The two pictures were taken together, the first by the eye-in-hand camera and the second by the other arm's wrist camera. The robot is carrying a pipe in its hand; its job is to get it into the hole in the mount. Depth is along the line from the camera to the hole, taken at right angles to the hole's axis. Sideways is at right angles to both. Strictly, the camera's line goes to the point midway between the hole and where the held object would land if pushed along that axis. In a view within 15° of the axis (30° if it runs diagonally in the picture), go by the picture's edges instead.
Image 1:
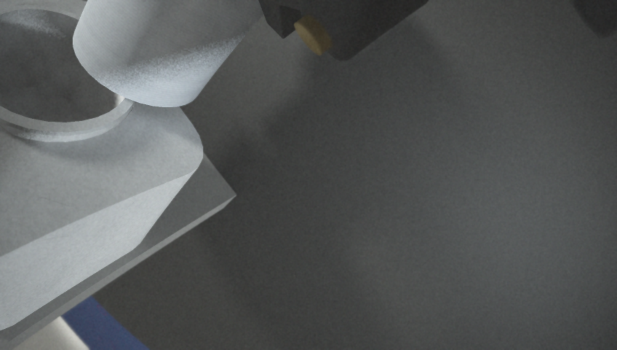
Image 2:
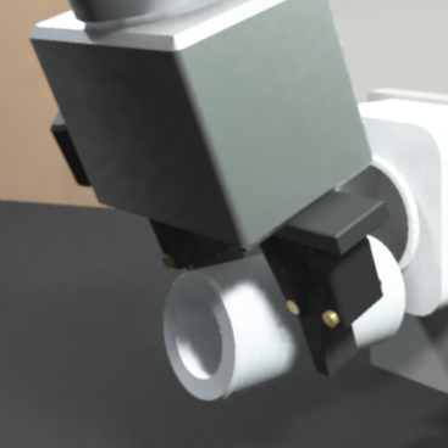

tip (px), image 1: [140, 55]
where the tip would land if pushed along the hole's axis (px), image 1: [138, 58]
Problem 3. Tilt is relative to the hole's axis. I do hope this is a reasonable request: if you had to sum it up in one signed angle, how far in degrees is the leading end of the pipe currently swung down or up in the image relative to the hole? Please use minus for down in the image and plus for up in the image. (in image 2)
-3°
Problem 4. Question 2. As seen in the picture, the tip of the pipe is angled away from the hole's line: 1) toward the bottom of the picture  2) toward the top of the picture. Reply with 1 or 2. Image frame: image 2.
1
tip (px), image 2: [364, 289]
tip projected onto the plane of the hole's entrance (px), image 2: [366, 288]
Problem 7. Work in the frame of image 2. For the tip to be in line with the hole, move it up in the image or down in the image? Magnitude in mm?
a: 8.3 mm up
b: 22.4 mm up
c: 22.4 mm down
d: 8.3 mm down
b
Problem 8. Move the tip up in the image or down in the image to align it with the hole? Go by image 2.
up
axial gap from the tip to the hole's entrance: 1.1 mm
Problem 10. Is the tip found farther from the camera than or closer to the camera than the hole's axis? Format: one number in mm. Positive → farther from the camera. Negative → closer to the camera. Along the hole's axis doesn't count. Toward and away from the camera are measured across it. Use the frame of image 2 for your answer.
10.2
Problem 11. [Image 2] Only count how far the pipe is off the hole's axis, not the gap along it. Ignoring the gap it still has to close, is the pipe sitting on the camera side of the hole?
No
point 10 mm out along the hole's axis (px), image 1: [70, 11]
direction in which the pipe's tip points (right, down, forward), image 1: [-0.70, 0.58, 0.43]
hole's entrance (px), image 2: [367, 219]
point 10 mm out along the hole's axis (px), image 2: [345, 225]
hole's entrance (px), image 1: [53, 54]
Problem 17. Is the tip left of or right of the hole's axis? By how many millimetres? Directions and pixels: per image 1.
20.0 mm right
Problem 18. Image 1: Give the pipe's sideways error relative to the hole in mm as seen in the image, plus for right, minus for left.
+20.0 mm
